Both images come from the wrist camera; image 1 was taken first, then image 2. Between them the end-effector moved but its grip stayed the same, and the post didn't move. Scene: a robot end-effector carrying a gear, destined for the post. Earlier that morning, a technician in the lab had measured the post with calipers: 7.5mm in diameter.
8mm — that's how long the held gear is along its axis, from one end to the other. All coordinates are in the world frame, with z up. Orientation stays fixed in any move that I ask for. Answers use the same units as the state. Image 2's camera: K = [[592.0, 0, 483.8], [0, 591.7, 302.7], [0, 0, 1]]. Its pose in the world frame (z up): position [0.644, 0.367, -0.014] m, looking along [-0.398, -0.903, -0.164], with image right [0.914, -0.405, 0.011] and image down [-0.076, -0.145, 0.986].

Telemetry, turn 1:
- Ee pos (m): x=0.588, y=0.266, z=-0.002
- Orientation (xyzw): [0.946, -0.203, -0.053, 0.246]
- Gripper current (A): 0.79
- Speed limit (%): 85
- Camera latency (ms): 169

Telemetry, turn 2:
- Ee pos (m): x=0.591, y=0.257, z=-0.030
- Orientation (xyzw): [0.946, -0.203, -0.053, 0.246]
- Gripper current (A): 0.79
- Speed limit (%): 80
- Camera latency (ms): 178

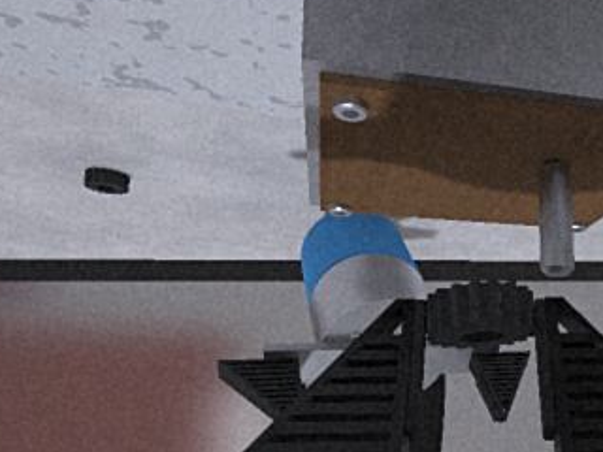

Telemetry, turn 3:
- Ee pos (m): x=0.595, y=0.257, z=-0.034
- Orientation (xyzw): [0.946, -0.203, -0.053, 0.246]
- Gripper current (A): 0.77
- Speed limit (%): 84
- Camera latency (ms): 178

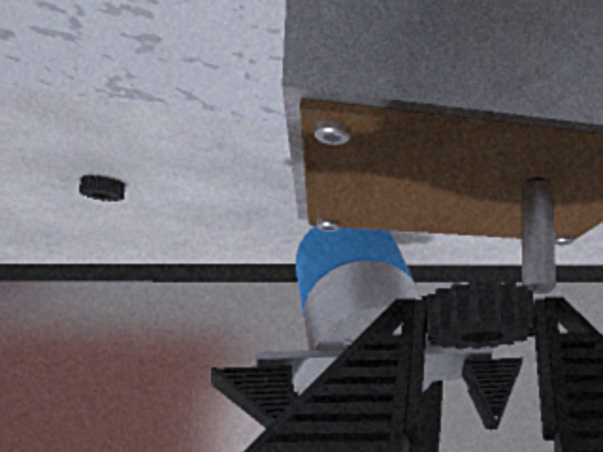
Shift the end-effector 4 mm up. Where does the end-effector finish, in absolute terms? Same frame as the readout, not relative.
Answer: x=0.595, y=0.257, z=-0.030
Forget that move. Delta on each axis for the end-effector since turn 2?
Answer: x=0.004, y=0.000, z=-0.004
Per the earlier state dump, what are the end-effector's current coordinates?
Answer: x=0.595, y=0.257, z=-0.034
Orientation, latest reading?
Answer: [0.946, -0.203, -0.053, 0.246]
